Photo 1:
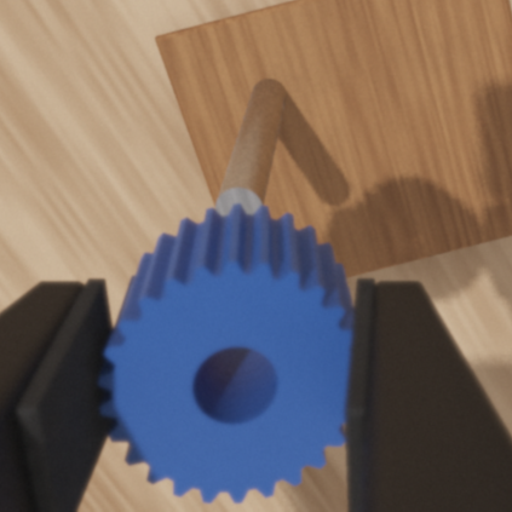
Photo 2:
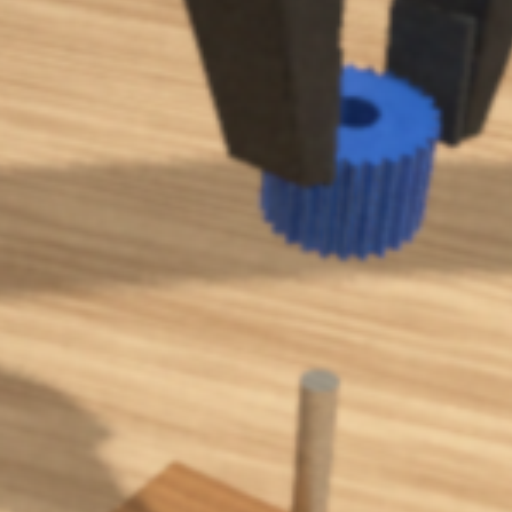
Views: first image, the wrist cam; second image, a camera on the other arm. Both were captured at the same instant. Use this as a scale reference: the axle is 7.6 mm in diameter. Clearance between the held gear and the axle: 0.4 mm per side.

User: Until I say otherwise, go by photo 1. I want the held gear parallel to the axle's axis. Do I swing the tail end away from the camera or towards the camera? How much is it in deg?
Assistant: away, 8.8 degrees

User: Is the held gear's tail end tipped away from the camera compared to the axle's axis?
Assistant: no

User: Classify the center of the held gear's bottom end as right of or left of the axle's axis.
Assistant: right

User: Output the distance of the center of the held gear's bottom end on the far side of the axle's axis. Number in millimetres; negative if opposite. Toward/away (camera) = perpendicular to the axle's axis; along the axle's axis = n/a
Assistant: -7.8

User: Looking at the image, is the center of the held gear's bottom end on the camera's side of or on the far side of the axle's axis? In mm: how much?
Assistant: camera's side, 7.8 mm

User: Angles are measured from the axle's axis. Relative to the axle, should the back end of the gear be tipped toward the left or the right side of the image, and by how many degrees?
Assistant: Toward the left side, 3.8 degrees

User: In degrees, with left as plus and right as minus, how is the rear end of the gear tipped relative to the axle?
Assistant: -3.8°
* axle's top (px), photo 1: (238, 208)
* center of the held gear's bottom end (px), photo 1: (239, 309)
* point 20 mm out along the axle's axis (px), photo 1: (221, 275)
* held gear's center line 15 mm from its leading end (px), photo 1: (236, 375)
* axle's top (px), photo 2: (319, 380)
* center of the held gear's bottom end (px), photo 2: (341, 208)
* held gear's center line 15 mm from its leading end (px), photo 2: (351, 124)
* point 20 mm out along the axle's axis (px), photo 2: (327, 284)
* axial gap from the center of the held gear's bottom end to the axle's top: 38.7 mm
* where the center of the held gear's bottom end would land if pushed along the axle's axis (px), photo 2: (324, 406)
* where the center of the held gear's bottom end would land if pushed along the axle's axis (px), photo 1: (269, 170)

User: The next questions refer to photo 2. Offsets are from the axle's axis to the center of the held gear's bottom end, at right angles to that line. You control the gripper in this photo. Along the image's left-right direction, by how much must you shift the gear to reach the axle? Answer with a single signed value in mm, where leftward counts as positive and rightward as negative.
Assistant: +1.3 mm

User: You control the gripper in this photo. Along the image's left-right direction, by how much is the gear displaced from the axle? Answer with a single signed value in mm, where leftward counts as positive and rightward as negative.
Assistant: -1.3 mm
